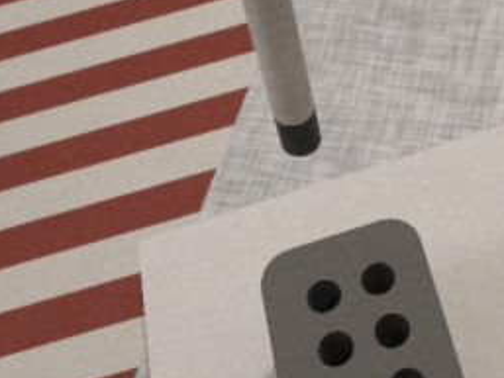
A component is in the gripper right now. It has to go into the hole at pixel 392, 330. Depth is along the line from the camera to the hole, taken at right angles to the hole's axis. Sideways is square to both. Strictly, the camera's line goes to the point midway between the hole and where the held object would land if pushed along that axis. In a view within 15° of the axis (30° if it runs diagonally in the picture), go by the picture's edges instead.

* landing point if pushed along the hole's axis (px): x=364, y=292
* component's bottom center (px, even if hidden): x=301, y=142
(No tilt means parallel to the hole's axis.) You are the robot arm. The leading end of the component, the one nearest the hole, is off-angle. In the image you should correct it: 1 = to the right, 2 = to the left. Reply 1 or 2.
1
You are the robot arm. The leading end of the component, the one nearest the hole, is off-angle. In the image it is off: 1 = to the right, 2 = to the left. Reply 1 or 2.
2
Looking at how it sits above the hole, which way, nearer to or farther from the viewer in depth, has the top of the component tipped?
Toward the viewer
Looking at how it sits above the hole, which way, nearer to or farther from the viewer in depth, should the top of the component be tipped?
Away from the viewer
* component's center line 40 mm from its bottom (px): x=270, y=15
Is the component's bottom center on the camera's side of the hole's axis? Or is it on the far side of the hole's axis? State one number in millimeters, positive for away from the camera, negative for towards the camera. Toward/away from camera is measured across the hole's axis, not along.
+12
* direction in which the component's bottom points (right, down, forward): [0.06, 0.66, 0.75]
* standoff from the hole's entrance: 69 mm
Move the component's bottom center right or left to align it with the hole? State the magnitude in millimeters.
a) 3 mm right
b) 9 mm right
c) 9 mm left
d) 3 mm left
a
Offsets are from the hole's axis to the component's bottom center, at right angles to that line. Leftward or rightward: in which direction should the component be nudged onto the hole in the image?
Rightward
